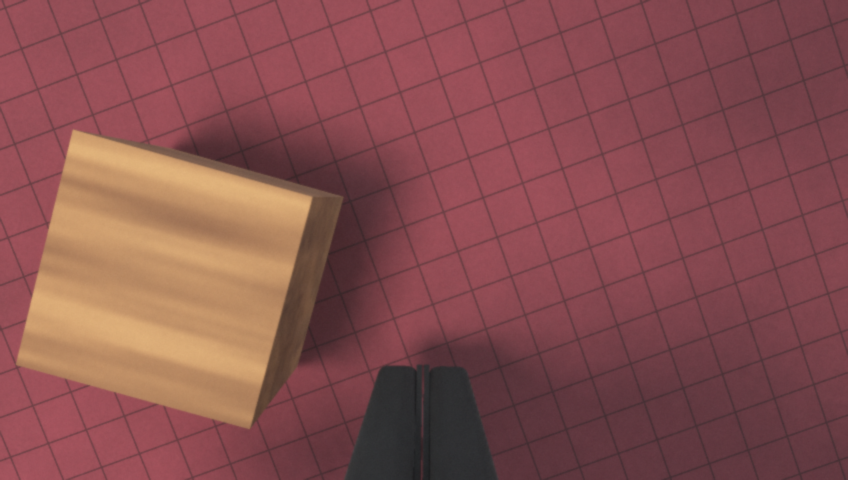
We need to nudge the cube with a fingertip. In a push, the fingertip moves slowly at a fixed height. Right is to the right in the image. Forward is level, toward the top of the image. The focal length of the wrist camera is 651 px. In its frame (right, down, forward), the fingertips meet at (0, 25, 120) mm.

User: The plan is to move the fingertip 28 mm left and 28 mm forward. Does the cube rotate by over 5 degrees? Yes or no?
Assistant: Yes
